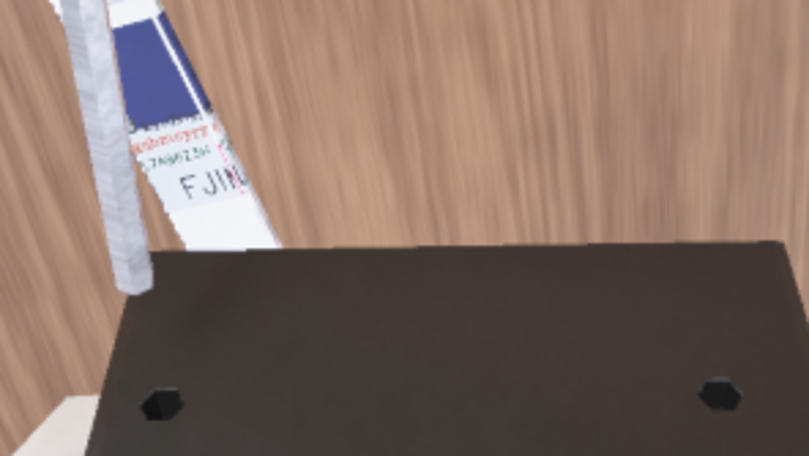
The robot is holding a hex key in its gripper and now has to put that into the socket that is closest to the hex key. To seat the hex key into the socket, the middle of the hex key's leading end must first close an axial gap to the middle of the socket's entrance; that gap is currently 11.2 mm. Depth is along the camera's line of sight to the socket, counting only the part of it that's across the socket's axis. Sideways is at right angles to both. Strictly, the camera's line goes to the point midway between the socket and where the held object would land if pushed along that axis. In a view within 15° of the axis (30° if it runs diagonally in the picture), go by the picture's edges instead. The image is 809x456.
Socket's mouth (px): (162, 404)
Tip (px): (135, 283)
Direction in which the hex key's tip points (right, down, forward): [-0.07, 0.72, 0.69]
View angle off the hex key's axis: 44°
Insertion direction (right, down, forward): [0.00, 0.74, 0.68]
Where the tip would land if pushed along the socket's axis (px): (161, 374)
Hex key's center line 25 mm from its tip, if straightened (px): (61, 16)
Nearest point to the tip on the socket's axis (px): (136, 313)

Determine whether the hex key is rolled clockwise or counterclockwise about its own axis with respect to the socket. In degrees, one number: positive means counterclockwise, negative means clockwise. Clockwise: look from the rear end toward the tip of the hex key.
-23

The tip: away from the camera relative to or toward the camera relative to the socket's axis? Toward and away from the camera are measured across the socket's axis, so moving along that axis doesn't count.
Away

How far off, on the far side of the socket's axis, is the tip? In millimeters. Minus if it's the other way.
3.3

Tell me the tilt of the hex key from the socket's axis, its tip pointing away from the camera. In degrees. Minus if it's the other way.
3

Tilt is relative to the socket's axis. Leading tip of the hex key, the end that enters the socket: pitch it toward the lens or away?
Toward the lens

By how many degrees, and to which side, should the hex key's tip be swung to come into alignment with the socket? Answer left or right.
3 degrees, right

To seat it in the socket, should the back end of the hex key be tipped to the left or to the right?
left
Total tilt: 5°
